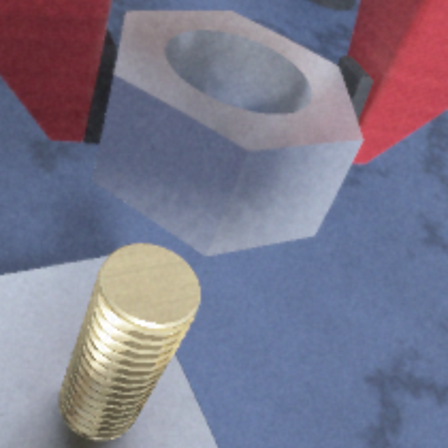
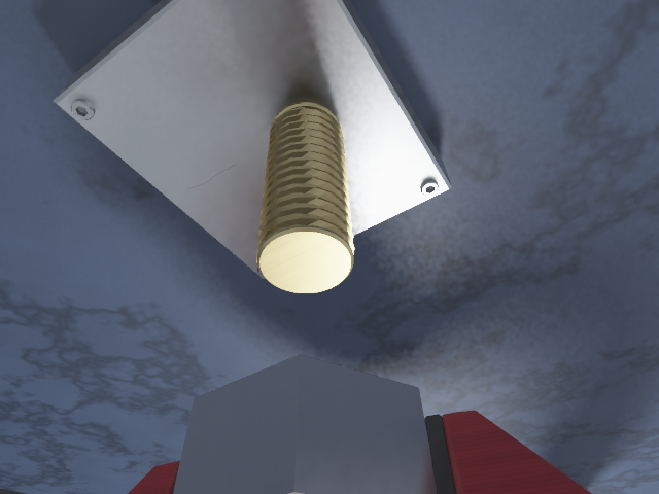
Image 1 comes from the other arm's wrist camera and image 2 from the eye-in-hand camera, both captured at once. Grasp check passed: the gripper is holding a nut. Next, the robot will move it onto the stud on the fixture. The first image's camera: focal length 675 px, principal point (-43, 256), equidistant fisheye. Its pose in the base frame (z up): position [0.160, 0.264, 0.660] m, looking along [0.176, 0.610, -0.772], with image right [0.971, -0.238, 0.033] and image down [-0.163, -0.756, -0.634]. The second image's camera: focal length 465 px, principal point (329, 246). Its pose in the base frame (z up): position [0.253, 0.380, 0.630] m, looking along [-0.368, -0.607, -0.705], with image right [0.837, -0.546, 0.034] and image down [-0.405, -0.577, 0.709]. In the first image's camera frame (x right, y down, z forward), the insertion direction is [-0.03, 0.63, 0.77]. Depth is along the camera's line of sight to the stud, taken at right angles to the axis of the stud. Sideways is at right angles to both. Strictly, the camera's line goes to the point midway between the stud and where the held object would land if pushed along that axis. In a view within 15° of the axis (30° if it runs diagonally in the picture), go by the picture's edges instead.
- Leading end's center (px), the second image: (311, 422)
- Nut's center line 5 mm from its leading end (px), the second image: (310, 455)
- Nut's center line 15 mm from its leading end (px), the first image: (235, 81)
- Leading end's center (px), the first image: (206, 168)
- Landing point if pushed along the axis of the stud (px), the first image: (153, 295)
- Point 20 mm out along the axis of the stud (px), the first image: (182, 205)
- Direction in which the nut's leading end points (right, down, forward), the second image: [-0.02, -0.67, 0.74]
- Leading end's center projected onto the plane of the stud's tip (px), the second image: (310, 274)
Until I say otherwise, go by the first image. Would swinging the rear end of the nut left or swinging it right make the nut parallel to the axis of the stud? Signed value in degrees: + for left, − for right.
-1.5
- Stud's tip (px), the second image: (305, 264)
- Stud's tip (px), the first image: (151, 282)
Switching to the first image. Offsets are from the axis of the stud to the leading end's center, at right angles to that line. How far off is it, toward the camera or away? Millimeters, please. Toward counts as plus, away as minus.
+3 mm
